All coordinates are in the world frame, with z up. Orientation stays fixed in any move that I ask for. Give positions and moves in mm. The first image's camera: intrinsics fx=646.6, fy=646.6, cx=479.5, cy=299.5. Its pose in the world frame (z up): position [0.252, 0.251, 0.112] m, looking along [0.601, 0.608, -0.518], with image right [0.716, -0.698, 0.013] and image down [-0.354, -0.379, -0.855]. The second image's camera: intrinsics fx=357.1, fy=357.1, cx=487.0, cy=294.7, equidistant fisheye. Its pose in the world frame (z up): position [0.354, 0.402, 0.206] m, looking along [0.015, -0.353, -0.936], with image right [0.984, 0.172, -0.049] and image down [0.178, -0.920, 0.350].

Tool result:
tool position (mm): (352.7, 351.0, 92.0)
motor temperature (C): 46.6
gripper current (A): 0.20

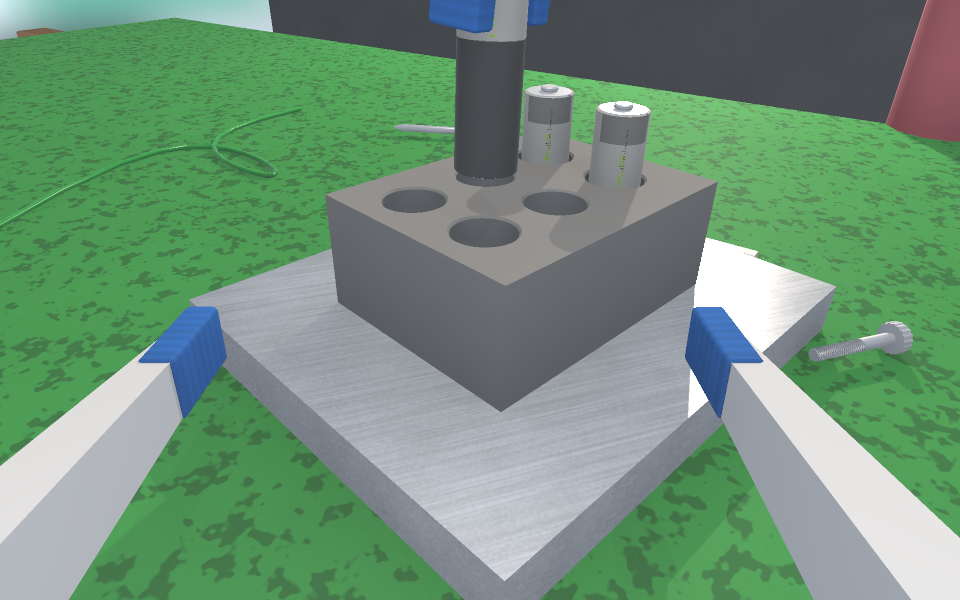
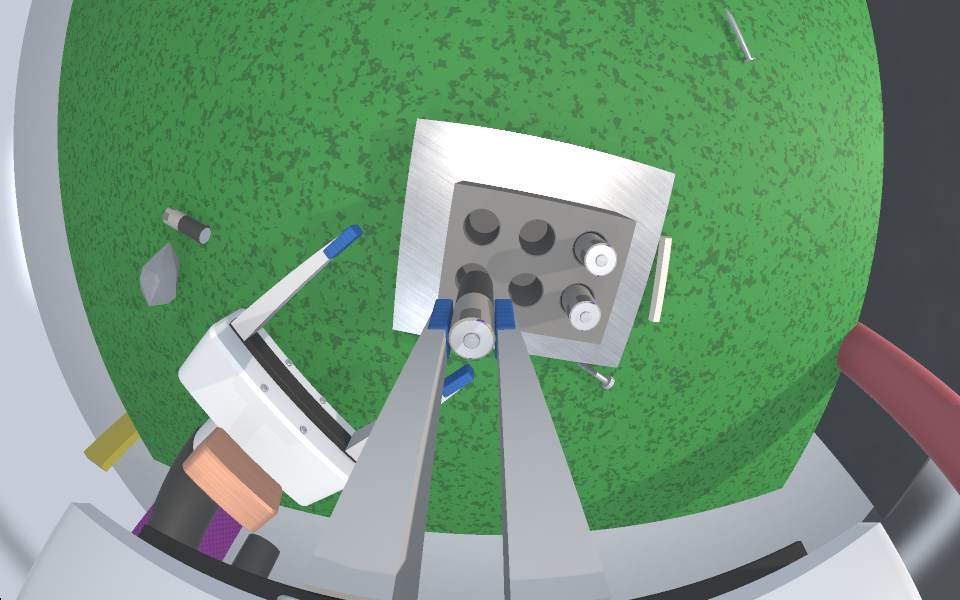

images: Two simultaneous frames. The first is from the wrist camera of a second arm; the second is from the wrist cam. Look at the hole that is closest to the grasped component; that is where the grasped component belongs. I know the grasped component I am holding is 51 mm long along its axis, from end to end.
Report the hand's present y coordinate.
351.0 mm
